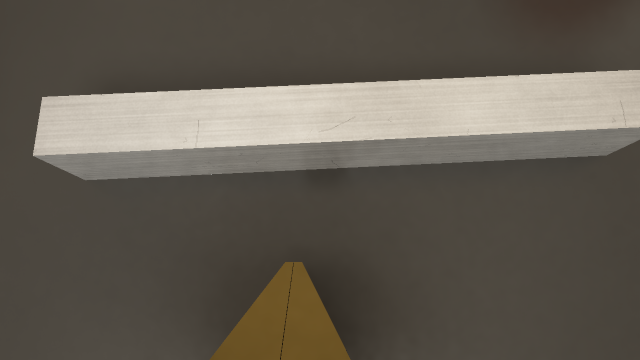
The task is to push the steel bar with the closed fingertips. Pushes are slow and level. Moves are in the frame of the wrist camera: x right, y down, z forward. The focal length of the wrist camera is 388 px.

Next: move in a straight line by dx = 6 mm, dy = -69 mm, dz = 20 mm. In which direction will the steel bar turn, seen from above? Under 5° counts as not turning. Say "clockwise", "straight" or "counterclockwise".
clockwise
